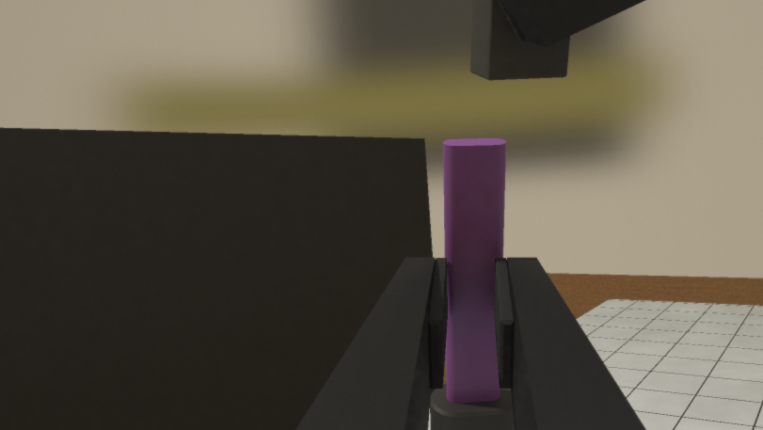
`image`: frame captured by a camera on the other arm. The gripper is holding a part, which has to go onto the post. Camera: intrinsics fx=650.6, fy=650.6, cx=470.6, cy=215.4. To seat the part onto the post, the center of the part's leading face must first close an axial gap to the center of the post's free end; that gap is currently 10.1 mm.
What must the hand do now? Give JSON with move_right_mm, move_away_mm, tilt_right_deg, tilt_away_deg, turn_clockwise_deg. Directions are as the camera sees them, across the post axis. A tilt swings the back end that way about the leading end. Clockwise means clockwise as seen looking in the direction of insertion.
{"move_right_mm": -7.3, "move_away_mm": -7.6, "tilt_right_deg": -2, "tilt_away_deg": -1, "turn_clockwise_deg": 17}
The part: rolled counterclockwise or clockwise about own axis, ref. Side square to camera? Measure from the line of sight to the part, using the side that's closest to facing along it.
counterclockwise
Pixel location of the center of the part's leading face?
[518, 74]
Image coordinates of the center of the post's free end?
[474, 142]
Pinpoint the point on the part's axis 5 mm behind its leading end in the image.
[519, 45]
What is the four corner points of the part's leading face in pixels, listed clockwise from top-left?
[469, 72], [544, 69], [568, 77], [488, 80]
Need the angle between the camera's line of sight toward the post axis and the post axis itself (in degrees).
74
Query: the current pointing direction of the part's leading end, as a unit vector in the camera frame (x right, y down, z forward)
[-0.03, 0.93, 0.37]
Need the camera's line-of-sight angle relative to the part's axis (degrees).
81
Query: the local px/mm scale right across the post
5.8
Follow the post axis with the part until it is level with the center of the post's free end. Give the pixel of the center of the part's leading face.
[516, 130]
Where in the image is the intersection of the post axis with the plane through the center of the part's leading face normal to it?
[475, 83]
